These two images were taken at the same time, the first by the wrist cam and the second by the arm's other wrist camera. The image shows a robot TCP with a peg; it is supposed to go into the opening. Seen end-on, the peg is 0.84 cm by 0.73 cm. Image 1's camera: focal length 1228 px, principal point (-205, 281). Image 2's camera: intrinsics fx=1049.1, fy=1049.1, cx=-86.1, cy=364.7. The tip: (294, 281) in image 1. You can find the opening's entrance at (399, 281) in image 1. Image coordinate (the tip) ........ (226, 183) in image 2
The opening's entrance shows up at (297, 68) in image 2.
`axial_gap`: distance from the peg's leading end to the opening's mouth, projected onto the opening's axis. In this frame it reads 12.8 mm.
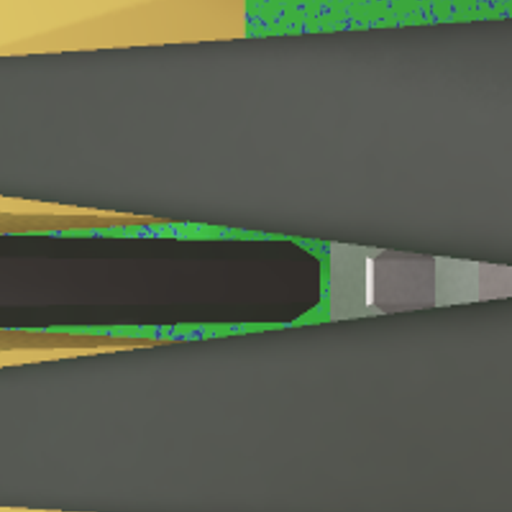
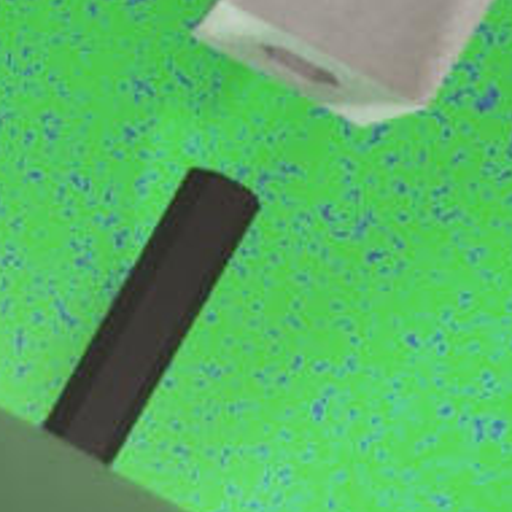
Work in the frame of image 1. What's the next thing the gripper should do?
Swing the peg's rear end 6.0 degrees away from the camera, pivoting on its tip. Shift the peg 0.001 m toward the camera. Then slide it straight in.
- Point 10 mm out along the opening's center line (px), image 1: (325, 281)
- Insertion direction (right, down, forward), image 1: [0.94, 0.00, 0.34]
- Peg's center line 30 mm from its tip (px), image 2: (82, 436)
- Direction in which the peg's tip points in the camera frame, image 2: [0.48, -0.87, -0.07]
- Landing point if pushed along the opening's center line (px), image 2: (294, 69)
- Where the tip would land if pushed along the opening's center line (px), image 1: (389, 281)
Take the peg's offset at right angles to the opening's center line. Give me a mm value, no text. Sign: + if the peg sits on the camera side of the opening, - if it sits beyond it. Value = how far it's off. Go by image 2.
-1
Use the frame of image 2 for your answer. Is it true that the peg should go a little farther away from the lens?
No
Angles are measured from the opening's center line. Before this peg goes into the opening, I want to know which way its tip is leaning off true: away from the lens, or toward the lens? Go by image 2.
Away from the lens
